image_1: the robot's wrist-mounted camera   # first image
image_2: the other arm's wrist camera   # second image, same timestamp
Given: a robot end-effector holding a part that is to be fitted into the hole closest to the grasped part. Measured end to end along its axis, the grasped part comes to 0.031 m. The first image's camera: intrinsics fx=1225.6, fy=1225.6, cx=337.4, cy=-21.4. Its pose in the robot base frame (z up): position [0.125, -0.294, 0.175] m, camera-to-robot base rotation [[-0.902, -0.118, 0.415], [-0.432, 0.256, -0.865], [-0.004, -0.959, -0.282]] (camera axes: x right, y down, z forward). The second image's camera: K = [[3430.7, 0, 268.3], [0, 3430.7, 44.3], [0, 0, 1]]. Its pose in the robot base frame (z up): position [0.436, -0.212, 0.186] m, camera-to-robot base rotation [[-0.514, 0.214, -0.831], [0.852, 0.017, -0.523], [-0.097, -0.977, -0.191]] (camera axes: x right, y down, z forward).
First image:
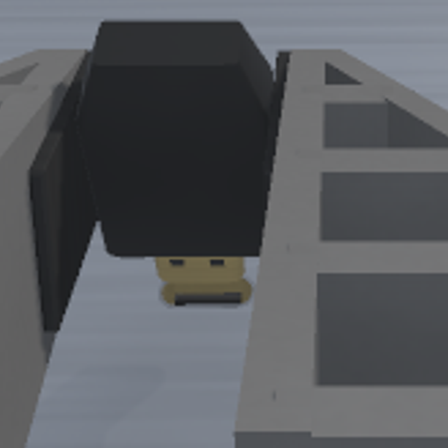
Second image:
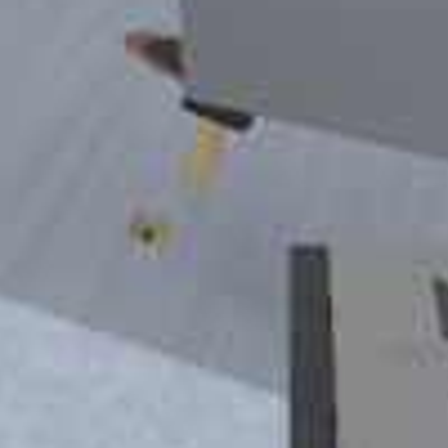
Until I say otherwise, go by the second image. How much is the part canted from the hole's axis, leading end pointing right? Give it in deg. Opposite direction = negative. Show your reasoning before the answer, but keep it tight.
Leading end at (194, 172)
10 mm back along its center line: (233, 74)
If it were straight, that would be at (229, 72)
The difference has a component of 4.3 px right
At about 11.01 px/mm, that's 4.3 / 11.01 = 0.4 mm
Its tail end leans asin(0.4 / 10) = 2° that way, so its leading end points left
Answer: -2
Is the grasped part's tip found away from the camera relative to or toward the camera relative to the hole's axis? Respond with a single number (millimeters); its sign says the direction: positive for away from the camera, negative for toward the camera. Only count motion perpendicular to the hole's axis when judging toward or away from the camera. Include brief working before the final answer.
The second image: leading end at (194, 172), hole at (148, 228)
The first image: leading end at (201, 272), hole at (207, 291)
Let g be the gap along the axis, d the offset away from the second image's camera, and s the offset to the right in the second image
s ≈ 2.3 mm
In the second image it looks 6.1 mm out along the axis: 0.96 g + 0.28 d = 6.1
In the first image it looks -0.3 mm across the axis (right is positive): 0.99 d - 0.14 s = -0.3
Solving: g = 6.3 mm, d = 0.0 mm
Answer: 0.0
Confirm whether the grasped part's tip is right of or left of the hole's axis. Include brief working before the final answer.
Leading end at (194, 172), hole at (148, 228)
Gap along the axis ≈ 6.4 mm
Pushed straight in, it lands at (172, 236)
Its miss has a component of 24.7 px right
Scale that way ≈ 10.89 px/mm
Offset = 24.7 / 10.89 = 2.3 mm
Answer: Right
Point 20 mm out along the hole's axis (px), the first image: (191, 158)
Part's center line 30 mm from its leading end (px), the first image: (169, 53)
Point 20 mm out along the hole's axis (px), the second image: (218, 27)
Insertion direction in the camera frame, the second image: [-0.32, 0.92, 0.22]
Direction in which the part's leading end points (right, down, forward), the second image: [-0.36, 0.91, 0.22]
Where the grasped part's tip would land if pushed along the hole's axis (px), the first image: (206, 311)
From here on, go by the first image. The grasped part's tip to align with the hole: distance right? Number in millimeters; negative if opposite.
+0.3
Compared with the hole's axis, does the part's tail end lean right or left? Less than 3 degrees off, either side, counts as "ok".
ok
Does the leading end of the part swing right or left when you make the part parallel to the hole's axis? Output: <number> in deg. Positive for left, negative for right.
+1
